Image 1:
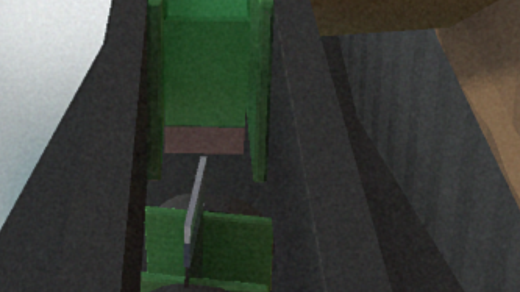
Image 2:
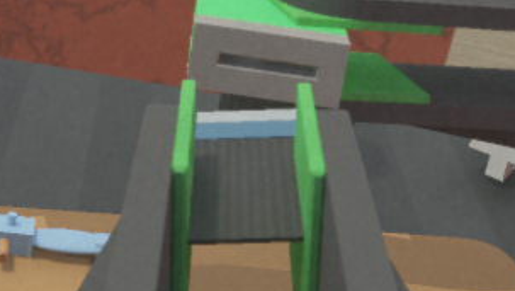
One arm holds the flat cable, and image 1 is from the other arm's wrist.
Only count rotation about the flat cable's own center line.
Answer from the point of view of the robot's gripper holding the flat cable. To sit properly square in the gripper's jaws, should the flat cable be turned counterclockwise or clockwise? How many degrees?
clockwise, 4°
